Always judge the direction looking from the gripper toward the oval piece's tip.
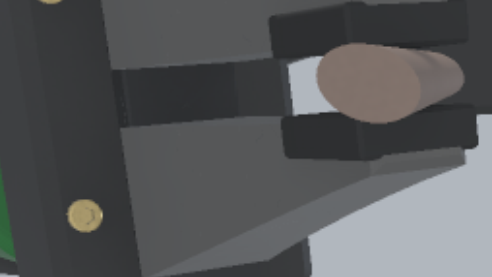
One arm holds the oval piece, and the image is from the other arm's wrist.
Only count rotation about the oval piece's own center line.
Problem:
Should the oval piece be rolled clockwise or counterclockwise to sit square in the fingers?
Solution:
clockwise
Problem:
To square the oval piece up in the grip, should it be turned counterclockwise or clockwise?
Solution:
clockwise
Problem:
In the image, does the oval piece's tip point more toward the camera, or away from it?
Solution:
toward
